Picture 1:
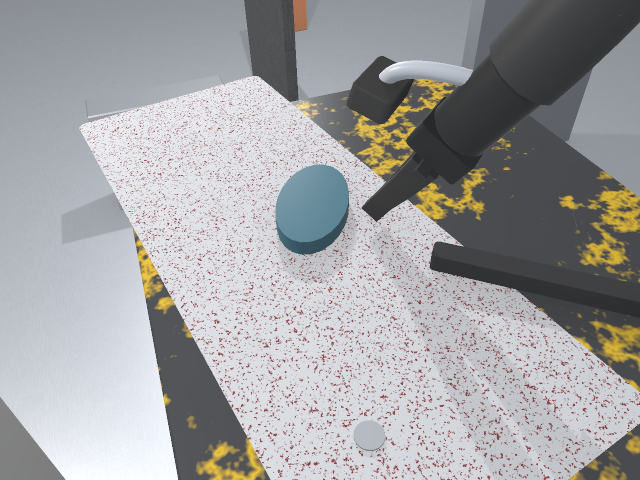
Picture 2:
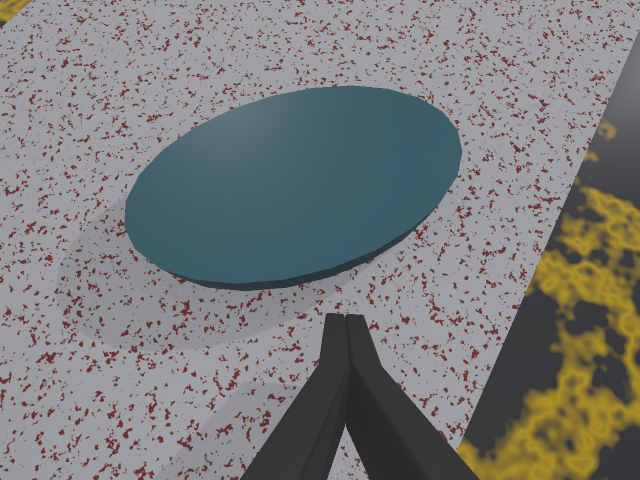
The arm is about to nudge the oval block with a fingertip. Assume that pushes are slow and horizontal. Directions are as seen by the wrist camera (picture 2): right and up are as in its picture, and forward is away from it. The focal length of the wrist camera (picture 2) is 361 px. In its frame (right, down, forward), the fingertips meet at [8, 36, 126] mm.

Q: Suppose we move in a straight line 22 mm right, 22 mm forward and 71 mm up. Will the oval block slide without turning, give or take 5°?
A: No.

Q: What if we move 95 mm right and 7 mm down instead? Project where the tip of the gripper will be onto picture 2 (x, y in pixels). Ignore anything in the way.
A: [614, 361]

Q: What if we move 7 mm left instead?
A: [324, 342]

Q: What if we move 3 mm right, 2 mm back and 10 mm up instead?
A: [351, 314]
